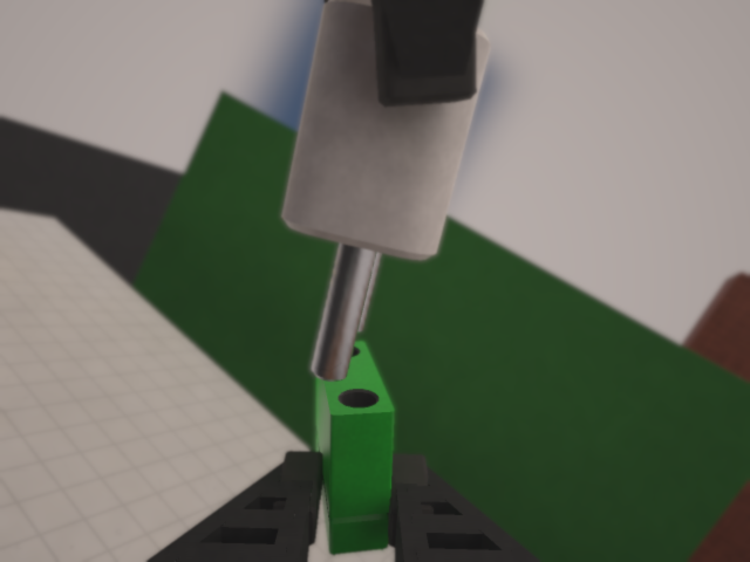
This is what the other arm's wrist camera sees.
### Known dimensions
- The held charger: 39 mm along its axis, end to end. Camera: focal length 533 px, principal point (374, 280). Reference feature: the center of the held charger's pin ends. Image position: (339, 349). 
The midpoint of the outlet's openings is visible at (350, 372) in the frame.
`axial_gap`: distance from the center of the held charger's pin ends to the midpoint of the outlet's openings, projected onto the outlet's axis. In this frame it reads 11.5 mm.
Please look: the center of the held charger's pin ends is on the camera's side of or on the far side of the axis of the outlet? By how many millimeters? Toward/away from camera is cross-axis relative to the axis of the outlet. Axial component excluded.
17.6 mm to the camera's side
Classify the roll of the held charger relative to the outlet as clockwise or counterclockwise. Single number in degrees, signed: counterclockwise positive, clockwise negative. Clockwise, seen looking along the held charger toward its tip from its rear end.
-16
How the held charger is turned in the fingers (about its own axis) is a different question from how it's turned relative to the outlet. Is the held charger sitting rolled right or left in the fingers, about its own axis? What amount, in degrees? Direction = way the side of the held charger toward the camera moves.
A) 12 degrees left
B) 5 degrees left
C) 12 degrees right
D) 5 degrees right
A
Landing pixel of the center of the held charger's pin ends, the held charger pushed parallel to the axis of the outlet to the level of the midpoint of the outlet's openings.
(338, 425)
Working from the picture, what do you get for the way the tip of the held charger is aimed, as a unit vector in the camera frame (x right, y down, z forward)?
[-0.23, 0.95, 0.21]
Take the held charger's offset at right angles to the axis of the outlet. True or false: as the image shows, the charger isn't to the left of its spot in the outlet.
False
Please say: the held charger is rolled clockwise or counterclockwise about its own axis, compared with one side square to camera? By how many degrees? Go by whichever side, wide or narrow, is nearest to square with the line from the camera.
4 degrees clockwise
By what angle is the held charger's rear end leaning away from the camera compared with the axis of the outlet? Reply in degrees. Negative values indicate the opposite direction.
+2
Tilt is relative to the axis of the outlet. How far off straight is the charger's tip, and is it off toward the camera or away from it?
2°, toward the camera
